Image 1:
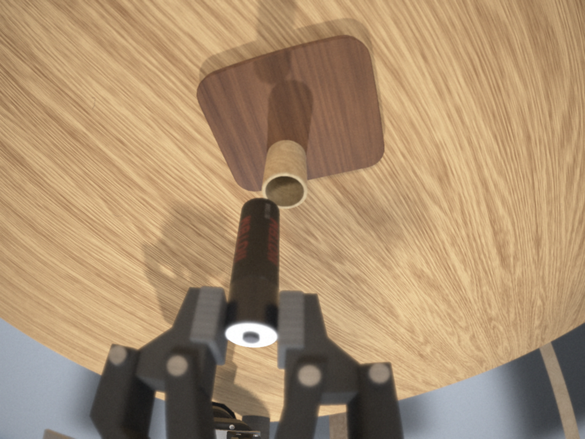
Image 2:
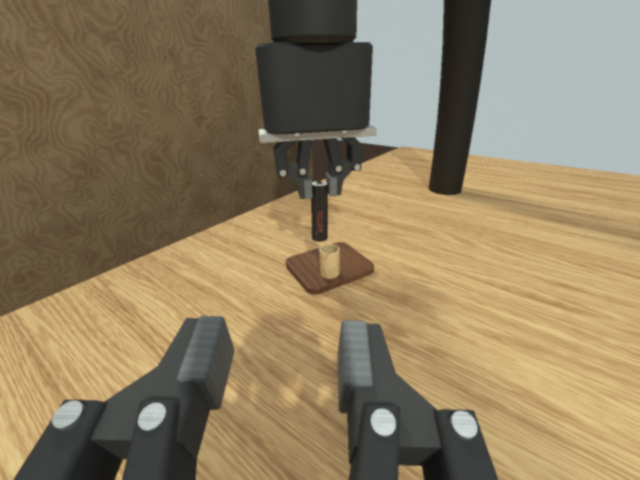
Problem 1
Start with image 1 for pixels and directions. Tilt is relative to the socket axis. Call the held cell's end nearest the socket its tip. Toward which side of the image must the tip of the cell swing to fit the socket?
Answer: Right
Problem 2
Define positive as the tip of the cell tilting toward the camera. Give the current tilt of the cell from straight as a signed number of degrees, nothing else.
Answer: -2
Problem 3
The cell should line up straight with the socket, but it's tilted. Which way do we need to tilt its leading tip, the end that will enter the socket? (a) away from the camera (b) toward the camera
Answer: b
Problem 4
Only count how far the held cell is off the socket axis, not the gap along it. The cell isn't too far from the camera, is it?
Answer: Yes, it is.
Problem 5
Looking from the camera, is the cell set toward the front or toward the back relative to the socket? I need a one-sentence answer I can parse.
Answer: It is set toward the back.
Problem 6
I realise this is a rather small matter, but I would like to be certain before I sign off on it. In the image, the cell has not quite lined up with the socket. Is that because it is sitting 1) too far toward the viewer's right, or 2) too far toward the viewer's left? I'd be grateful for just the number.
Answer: 2
